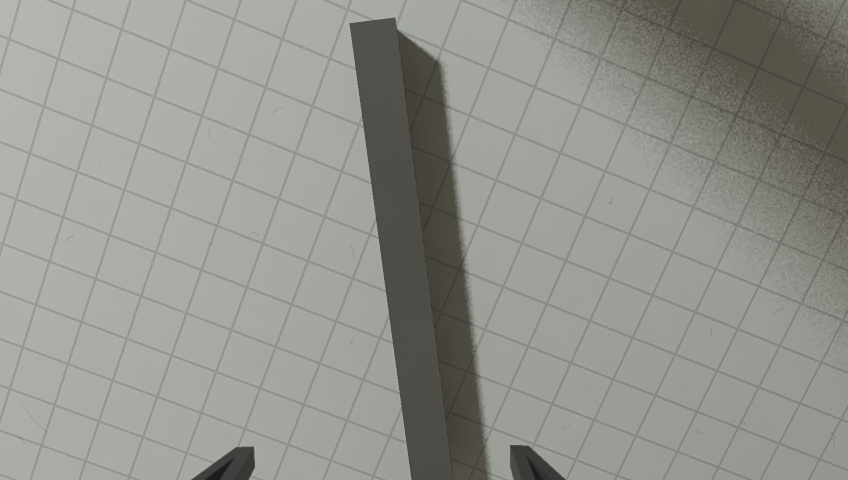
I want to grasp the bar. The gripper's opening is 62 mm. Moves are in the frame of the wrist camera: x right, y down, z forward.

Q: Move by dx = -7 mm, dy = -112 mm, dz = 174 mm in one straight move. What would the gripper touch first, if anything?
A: The table
